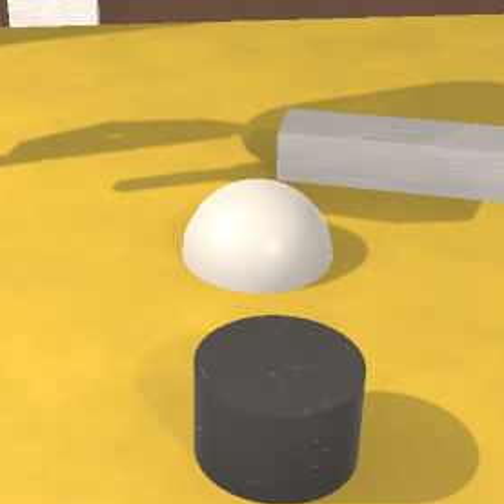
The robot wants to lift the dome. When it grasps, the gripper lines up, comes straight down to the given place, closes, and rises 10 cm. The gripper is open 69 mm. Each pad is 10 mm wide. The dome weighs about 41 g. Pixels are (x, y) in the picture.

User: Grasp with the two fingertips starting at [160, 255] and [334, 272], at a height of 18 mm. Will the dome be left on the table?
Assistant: Yes.
